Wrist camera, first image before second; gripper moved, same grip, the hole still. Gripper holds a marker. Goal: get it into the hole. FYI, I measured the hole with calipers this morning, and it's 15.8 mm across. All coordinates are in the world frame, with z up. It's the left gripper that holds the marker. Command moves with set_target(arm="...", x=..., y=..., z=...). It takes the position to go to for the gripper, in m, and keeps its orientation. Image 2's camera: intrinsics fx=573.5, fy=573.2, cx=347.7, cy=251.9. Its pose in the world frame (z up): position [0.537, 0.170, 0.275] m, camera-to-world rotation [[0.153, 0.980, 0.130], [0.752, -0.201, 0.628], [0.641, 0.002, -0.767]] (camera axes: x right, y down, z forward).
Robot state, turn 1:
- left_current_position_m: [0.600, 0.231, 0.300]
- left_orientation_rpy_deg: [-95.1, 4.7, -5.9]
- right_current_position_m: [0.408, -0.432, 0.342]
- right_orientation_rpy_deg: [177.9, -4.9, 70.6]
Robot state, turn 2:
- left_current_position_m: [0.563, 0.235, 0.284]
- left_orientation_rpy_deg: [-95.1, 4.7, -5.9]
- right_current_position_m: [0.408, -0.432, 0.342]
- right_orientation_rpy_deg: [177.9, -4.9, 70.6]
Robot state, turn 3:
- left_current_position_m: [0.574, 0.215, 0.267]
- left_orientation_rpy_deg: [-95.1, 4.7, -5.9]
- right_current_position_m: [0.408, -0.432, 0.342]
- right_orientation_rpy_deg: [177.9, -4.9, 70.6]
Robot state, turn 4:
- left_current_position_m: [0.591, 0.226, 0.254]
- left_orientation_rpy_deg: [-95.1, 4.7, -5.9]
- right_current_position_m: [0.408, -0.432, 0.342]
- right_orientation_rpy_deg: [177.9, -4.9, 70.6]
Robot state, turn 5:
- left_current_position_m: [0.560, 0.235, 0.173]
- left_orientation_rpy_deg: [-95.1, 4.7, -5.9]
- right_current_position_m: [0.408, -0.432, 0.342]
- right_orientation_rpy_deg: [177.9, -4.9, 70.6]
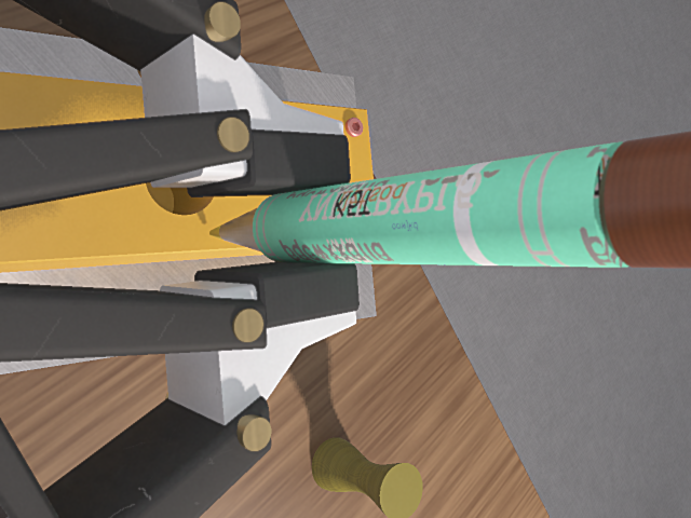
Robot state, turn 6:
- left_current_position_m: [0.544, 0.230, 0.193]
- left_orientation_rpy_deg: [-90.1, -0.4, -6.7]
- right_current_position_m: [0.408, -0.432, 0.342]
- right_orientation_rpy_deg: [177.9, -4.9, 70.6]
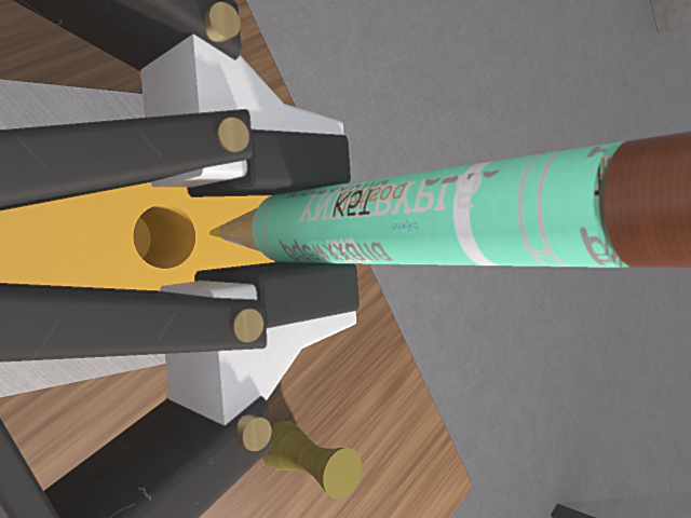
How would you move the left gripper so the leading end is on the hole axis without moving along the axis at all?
set_target(arm="left", x=0.544, y=0.228, z=0.193)
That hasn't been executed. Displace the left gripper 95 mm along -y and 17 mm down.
set_target(arm="left", x=0.544, y=0.135, z=0.176)
